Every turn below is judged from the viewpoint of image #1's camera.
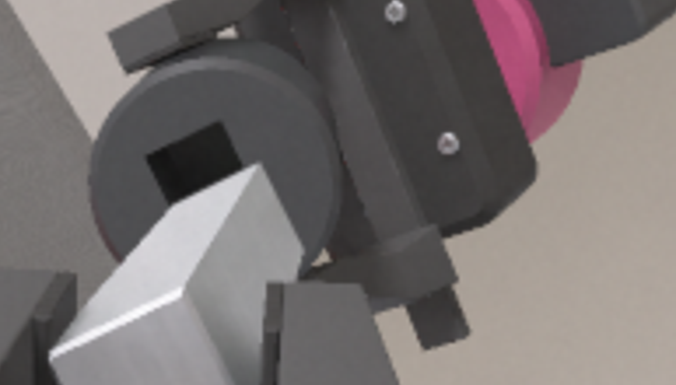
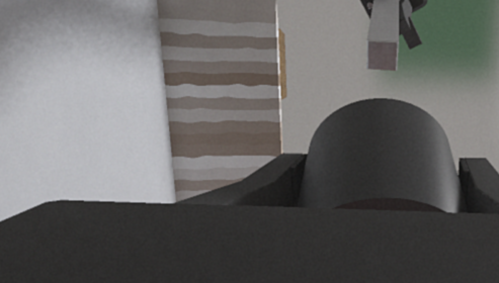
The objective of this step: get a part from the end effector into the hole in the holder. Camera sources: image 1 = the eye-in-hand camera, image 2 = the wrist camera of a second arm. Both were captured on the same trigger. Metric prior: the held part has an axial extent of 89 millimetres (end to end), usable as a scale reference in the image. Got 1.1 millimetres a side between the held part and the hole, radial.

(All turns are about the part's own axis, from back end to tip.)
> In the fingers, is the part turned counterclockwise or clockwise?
Counterclockwise
